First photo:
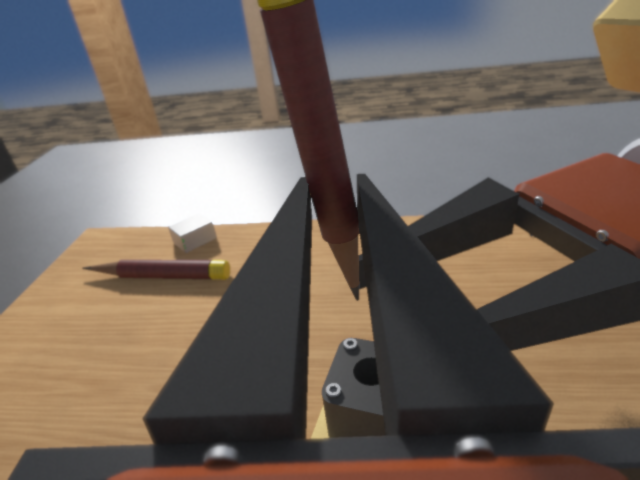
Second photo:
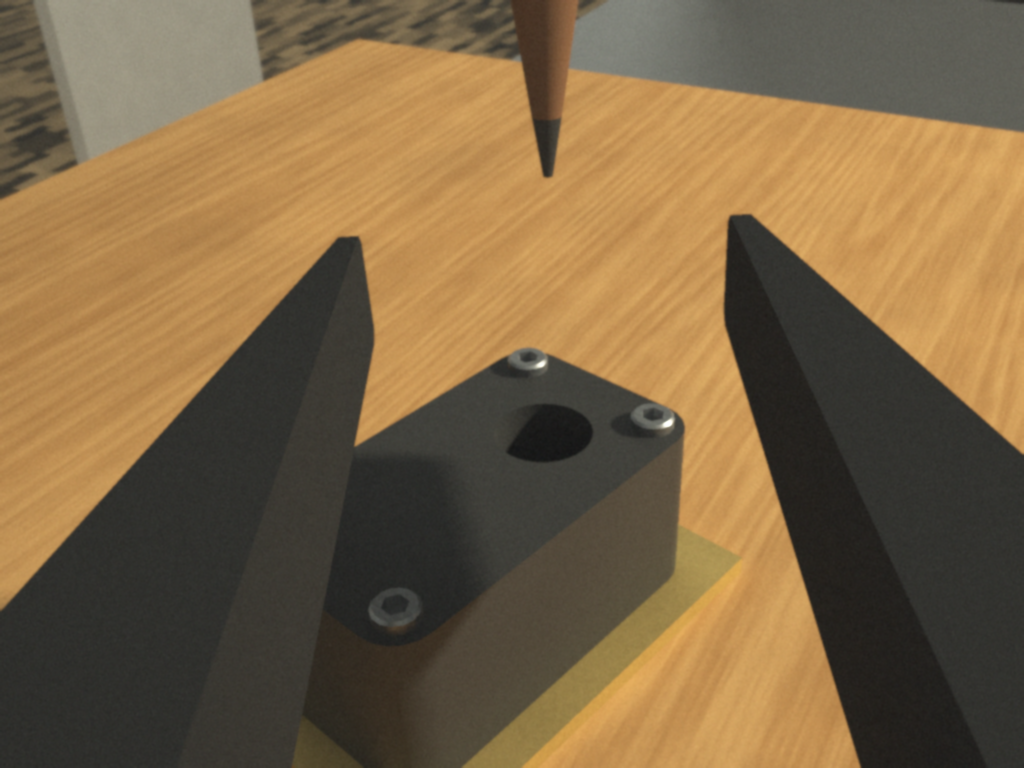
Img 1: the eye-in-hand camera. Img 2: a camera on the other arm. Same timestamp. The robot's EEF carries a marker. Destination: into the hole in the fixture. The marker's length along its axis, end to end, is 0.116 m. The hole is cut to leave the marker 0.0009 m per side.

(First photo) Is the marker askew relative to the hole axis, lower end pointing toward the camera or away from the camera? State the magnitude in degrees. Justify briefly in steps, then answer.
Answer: Lower end at [357, 299]
50 mm back along its center line: [330, 189]
If it were straight, that would be at [348, 182]
The difference has a component of 4.1 px toward the camera
At about 1.4 px/mm, that's 4.1 / 1.4 = 2.9 mm
Its back end leans asin(2.9 / 50) = 3° that way, so its lower end points away from the camera
Answer: Away, 3°
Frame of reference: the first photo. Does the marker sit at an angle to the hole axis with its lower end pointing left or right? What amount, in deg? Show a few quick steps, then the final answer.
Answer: Lower end at [357, 299]
50 mm back along its center line: [330, 189]
If it were straight, that would be at [348, 182]
The difference has a component of 18.1 px left
At about 3.11 px/mm, that's 18.1 / 3.11 = 5.8 mm
Its back end leans asin(5.8 / 50) = 7° that way, so its lower end points right
Answer: Right, 7°
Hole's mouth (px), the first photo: [370, 371]
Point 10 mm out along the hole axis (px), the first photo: [369, 355]
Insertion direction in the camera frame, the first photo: [0.10, 0.83, 0.55]
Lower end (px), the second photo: [547, 176]
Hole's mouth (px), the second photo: [543, 432]
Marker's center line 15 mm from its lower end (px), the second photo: [545, 65]
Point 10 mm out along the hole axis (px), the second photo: [542, 379]
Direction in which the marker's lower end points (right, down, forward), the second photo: [0.03, 0.90, 0.44]
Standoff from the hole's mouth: 41.6 mm
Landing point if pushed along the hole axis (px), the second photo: [552, 420]
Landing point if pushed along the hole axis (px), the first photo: [362, 371]
